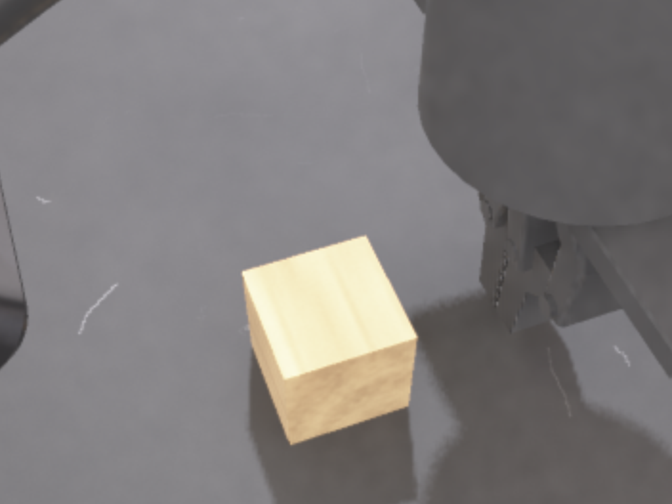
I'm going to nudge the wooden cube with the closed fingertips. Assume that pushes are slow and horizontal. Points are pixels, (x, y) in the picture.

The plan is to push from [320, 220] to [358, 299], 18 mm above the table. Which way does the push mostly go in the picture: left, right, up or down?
down

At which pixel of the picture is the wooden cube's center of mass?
[327, 341]

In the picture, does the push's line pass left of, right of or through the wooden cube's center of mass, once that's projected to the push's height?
Right of it

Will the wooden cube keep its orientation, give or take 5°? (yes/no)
no
